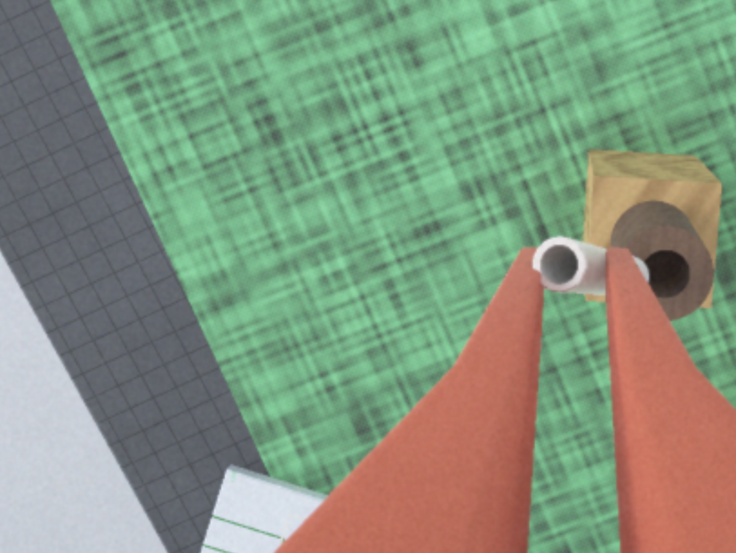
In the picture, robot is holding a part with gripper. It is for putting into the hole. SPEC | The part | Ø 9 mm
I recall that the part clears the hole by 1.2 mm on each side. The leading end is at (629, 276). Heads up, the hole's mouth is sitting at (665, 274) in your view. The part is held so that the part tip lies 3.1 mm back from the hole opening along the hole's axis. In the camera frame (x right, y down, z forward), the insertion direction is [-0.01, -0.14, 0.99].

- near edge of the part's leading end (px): (624, 257)
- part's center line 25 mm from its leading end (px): (608, 272)
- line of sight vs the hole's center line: 16 degrees
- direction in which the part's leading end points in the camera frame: [0.22, 0.14, 0.97]
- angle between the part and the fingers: 26 degrees
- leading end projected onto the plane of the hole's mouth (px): (628, 272)
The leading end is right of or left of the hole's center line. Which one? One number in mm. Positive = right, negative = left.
-8
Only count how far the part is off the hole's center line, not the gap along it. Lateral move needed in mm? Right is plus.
8 mm
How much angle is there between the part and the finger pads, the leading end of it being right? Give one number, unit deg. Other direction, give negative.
13
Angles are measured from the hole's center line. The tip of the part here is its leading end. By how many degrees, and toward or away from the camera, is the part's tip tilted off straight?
19 degrees, away from the camera.
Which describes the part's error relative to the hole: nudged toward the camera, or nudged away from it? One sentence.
It's nudged toward the camera.
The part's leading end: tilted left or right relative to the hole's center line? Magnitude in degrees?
8 degrees right
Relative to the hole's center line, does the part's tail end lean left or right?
left
